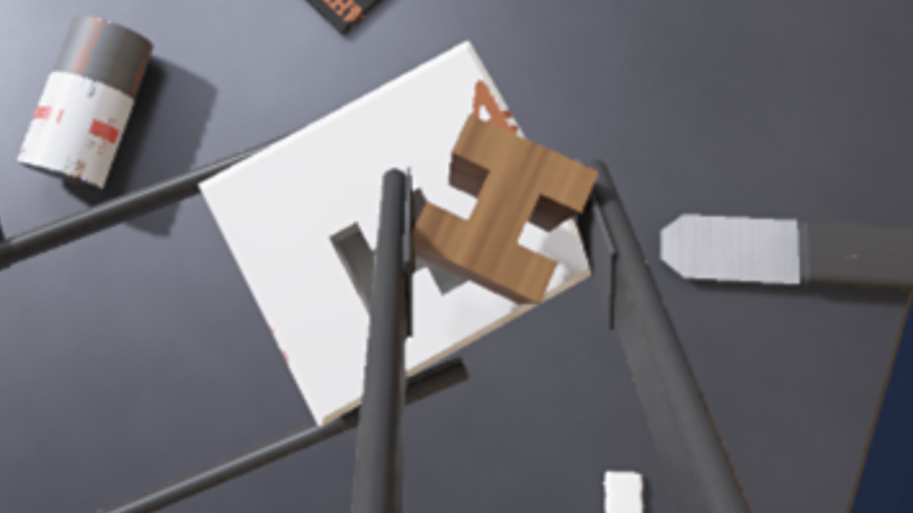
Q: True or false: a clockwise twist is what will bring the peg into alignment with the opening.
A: True

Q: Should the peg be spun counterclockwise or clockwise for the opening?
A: Clockwise

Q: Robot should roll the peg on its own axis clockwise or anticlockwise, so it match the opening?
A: clockwise

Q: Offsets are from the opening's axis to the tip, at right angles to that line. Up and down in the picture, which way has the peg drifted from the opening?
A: Up

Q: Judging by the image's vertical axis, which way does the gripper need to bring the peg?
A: Down

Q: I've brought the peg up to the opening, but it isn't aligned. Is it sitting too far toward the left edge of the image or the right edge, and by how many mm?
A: The right edge, 13.8 mm

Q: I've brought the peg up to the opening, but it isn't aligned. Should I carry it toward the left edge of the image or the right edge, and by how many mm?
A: The left edge, 13.8 mm

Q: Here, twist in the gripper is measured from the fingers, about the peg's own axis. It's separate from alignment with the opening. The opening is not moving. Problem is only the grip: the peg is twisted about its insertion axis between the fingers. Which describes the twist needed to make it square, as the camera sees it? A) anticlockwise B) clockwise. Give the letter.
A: A
